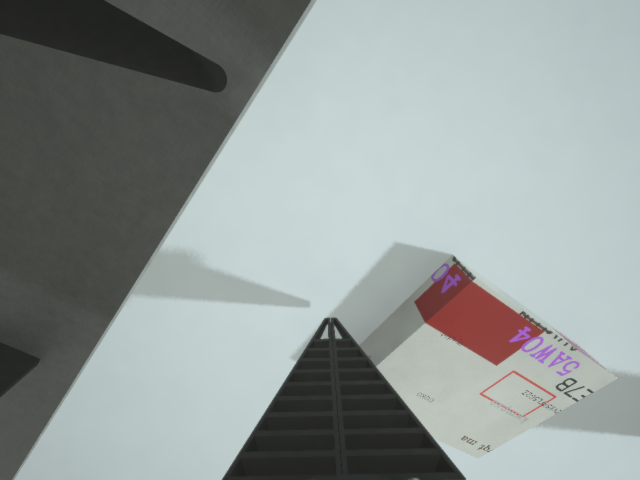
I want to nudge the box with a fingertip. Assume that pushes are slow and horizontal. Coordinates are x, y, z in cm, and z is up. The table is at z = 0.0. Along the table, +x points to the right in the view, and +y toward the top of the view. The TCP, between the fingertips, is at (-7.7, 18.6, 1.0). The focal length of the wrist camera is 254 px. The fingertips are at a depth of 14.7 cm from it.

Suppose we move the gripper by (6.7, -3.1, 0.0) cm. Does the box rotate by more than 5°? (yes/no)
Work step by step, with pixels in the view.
The push goes from (330, 320) to (435, 358).
In the view, it goes mostly right.
The center of mass is at (467, 371).
The push's line passes through the center of mass.
Pushing right, through the center of mass, slides it with almost no turn.
Answer: no
